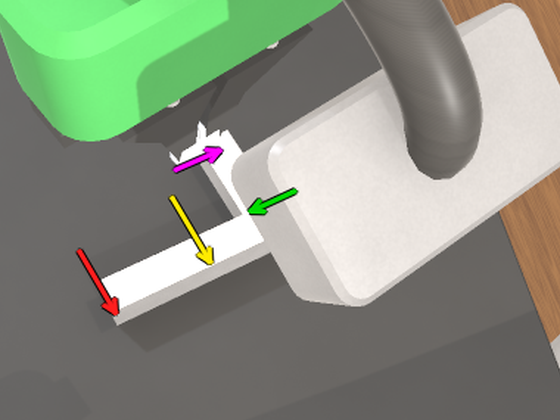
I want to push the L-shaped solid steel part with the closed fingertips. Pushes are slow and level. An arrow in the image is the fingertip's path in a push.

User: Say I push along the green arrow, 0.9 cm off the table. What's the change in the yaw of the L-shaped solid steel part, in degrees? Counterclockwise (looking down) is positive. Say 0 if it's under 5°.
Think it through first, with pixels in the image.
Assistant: The push goes from (294, 191) to (251, 211).
In the image, it goes mostly left.
The center of mass is at (210, 232).
The push's line passes through the center of mass.
Pushing left, through the center of mass, slides it with almost no turn.
Answer: 0
